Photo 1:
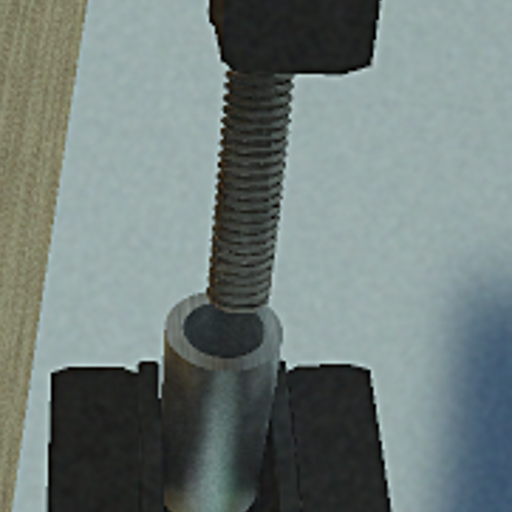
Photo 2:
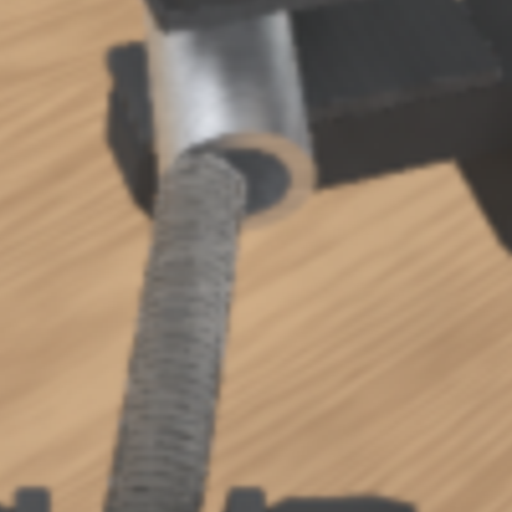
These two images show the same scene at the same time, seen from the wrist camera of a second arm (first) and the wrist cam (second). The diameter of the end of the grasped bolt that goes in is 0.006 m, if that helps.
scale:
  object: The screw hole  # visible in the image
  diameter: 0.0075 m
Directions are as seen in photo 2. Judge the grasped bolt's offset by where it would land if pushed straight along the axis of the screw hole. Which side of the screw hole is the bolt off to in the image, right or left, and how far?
Left, 2.4 mm
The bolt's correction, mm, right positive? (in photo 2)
2.4 mm
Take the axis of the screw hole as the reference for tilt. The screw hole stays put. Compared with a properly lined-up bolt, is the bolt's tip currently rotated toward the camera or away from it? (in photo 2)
The tip is rotated 4° away from the camera.
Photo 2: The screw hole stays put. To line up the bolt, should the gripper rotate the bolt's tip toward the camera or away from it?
Rotate the tip 4° toward the camera.
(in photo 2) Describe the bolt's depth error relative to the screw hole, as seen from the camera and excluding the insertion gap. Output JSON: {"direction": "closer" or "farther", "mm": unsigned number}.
{"direction": "closer", "mm": 1.9}
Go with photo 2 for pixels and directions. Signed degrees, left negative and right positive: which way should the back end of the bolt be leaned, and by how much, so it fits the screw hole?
+11°
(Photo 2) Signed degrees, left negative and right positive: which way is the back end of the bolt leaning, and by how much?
-11°
